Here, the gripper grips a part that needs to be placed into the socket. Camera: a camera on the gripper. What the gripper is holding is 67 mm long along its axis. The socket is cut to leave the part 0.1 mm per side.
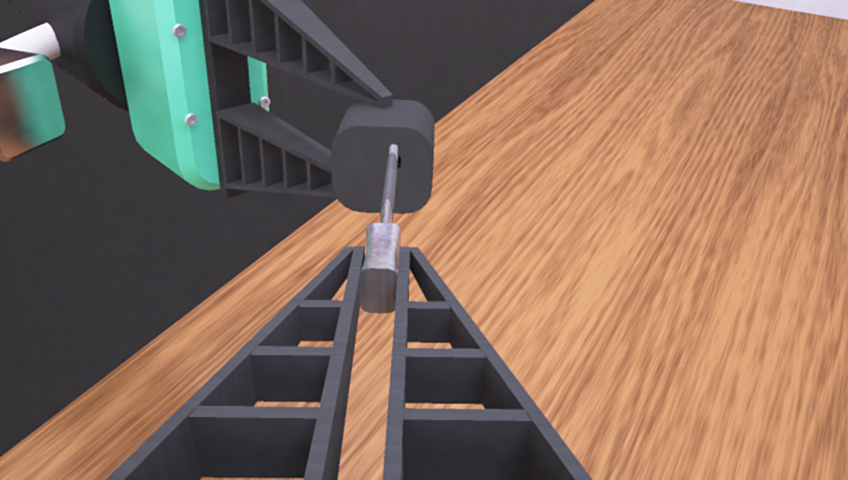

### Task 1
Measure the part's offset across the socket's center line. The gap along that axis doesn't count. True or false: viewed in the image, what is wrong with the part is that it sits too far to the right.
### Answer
False
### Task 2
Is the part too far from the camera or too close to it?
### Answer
Too close to the camera, by 6.4 mm.
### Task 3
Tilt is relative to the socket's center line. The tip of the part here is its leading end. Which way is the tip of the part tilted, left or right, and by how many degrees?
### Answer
Left, 2.0 degrees
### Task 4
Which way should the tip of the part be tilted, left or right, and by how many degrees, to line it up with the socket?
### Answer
Right, 2.0 degrees
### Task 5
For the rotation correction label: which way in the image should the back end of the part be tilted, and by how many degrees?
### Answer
Left, 2.0°
